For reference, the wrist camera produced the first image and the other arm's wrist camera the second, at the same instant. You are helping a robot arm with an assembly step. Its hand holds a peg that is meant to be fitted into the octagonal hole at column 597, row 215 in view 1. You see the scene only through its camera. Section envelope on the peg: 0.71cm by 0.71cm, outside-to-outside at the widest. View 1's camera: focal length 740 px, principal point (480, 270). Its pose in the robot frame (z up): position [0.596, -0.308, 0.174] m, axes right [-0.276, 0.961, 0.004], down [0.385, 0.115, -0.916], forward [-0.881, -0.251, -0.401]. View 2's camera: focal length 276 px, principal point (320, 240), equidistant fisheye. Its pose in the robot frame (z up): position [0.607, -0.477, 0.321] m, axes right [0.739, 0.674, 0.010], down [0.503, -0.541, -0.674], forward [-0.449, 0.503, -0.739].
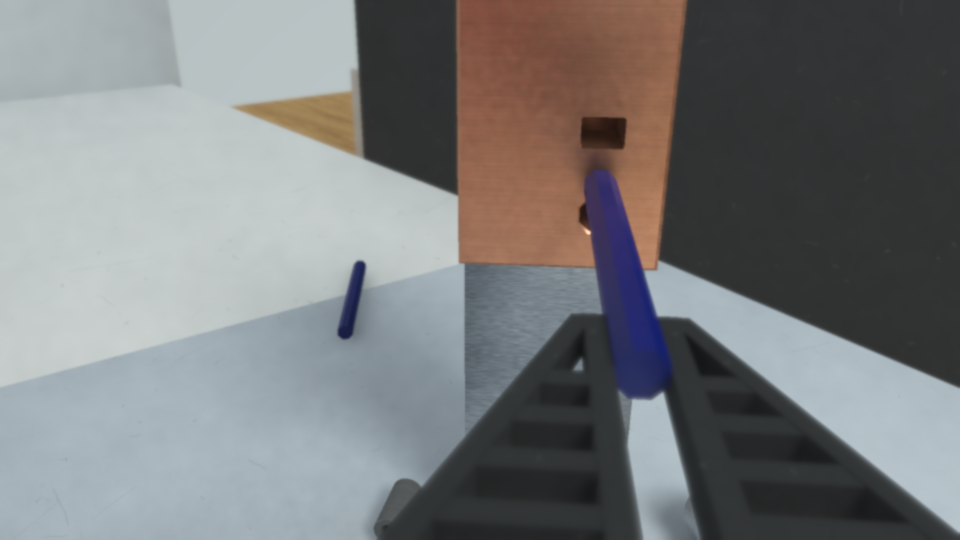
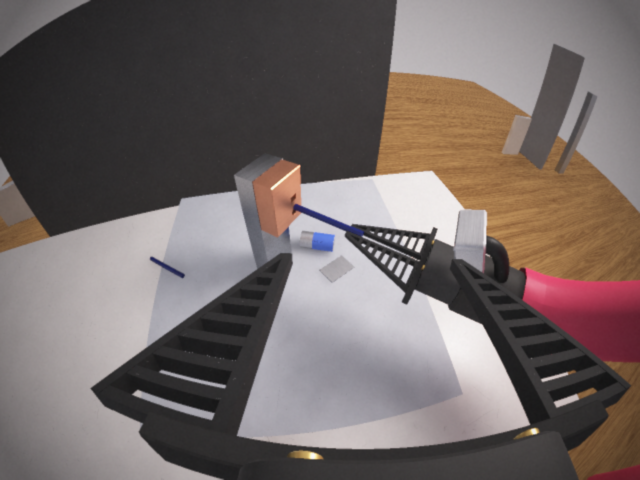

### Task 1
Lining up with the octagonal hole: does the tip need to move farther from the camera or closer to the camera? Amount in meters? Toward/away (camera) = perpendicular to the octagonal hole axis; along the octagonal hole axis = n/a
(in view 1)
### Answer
0.0075 m farther
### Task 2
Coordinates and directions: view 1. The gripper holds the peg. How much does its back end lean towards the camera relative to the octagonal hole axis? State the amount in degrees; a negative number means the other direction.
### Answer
0.0
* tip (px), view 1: (599, 185)
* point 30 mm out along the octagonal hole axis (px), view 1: (606, 267)
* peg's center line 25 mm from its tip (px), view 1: (608, 223)
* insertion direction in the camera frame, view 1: [0.08, -0.40, 0.91]
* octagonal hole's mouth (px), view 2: (294, 211)
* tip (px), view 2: (295, 206)
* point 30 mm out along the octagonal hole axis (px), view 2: (317, 221)
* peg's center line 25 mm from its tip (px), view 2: (314, 214)
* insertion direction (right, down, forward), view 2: [-0.86, -0.39, 0.34]
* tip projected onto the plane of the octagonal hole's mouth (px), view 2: (294, 206)
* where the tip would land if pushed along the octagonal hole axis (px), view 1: (599, 183)
